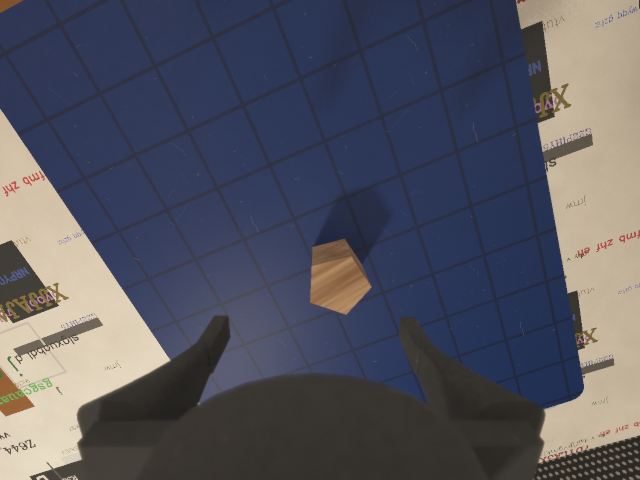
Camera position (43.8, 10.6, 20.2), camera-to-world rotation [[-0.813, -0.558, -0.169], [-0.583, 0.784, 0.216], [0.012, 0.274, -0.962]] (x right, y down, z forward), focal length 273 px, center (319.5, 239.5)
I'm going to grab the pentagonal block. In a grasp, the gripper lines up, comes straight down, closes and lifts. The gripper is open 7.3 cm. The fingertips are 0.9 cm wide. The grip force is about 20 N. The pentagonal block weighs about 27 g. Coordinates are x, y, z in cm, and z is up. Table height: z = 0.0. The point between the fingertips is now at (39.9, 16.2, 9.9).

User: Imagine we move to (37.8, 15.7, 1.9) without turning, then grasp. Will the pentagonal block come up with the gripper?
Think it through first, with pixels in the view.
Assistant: Open fingertips: (294, 271) and (394, 272)
Their height above the table: 1.9 cm
Way in: clear.
The fingers overlap it by 2.1 cm from their tips.
Width at the pads: 3.9 cm
Once gripped, the pads press on it head-on.
Weight: about 27 g
Center of mass: (336, 273), 0.3 cm horizontally from the middle of where it's gripped
The pads can hold that.
Answer: Yes.
